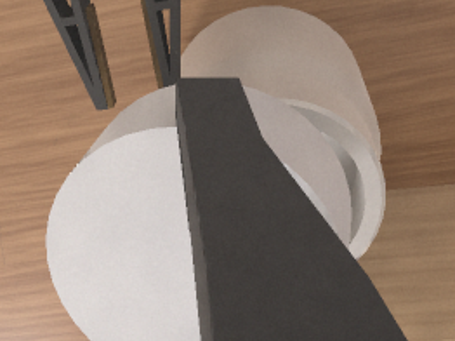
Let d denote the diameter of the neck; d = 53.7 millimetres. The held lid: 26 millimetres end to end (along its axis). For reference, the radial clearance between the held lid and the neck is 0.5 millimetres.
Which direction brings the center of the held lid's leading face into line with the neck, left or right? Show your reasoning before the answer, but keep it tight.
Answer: Leading end at [213, 209], neck at [270, 204]
Gap along the axis ≈ 15.1 mm
Pushed straight on, it lands at [215, 178]
Its miss has a component of 55.5 px left
Scale that way ≈ 4.23 px/mm
Offset = 55.5 / 4.23 = 13.1 mm
Answer: right

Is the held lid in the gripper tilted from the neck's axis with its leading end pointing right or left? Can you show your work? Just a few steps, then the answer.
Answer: Leading end at [213, 209]
20 mm back along its center line: [195, 254]
If it were straight, that would be at [210, 257]
The difference has a component of 14.9 px left
At about 4.98 px/mm, that's 14.9 / 4.98 = 3.0 mm
Its back end leans asin(3.0 / 20) = 9° that way, so its leading end points right
Answer: right

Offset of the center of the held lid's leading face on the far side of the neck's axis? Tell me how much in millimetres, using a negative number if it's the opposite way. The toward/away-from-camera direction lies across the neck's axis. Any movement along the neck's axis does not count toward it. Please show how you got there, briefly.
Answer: Leading end at [213, 209], neck at [270, 204]
Gap along the axis ≈ 15.1 mm
Pushed straight on, it lands at [215, 178]
Its miss has a component of 26.3 px toward the camera
Scale that way ≈ 3.72 px/mm
Offset = 26.3 / 3.72 = 7.1 mm
Answer: -7.1

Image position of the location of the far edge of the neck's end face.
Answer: [268, 293]

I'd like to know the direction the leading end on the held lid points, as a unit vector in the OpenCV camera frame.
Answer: [0.27, -0.45, 0.85]

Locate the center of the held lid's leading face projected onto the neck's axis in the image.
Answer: [272, 237]

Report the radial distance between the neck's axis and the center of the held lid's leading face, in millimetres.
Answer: 14.9 mm
